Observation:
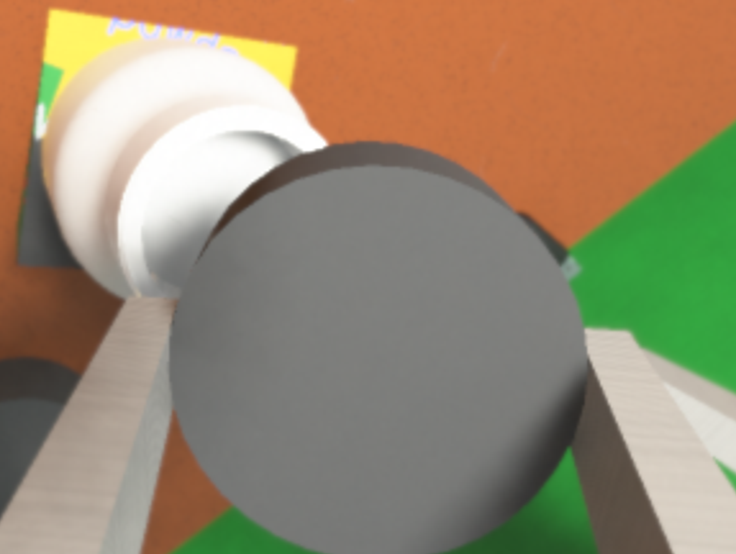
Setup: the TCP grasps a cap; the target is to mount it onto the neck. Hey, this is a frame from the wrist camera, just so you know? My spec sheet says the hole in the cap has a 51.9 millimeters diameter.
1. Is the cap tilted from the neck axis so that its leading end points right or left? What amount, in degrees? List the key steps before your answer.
Leading end at (367, 315)
10 mm back along its center line: (370, 340)
If it were straight, that would be at (397, 341)
The difference has a component of 24.7 px left
At about 6.42 px/mm, that's 24.7 / 6.42 = 3.8 mm
Its tail end leans asin(3.8 / 10) = 22° that way, so its leading end points right
Answer: 22° right
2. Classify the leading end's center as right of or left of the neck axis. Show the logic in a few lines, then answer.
Leading end at (367, 315), neck at (240, 227)
Gap along the axis ≈ 49.7 mm
Pushed straight on, it lands at (265, 227)
Its miss has a component of 24.9 px right
Scale that way ≈ 4.62 px/mm
Offset = 24.9 / 4.62 = 5.4 mm
Answer: Right
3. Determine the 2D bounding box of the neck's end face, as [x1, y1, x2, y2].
[123, 112, 347, 338]
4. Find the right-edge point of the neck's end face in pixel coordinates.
(347, 217)
